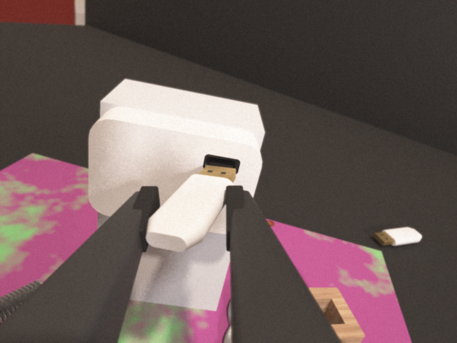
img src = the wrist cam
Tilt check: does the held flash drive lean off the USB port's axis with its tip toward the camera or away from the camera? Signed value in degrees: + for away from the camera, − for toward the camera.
5
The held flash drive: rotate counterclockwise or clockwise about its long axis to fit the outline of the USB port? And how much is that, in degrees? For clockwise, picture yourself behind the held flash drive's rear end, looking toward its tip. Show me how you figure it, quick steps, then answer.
Across its tip, its midline runs from (206, 170) to (235, 173)
Matched to the USB port, that would run from (207, 167) to (235, 176)
So it's rolled about 12° counterclockwise
Answer: Clockwise, 12°
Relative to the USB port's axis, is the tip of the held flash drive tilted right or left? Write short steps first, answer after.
Tip at (221, 171)
30 mm back along its center line: (192, 208)
If it were straight, that would be at (220, 217)
The difference has a component of 28.0 px left
At about 3.17 px/mm, that's 28.0 / 3.17 = 8.8 mm
Its rear end leans asin(8.8 / 30) = 17° that way, so its tip points right
Answer: Right
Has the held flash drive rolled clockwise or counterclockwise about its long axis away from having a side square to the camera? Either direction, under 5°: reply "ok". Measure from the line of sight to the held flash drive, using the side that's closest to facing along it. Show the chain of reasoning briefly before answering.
Across its tip, its midline runs from (206, 170) to (235, 173)
Square to the camera, that would run from (209, 162) to (233, 181)
So it's rolled about 35° counterclockwise
Answer: Counterclockwise
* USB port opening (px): (221, 164)
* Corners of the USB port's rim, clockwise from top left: (207, 156), (238, 161), (235, 172), (205, 167)
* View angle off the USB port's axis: 27°
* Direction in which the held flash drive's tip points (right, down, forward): [0.28, -0.38, 0.88]
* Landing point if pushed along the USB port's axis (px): (221, 166)
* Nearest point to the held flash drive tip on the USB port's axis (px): (221, 170)
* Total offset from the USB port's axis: 0.7 mm
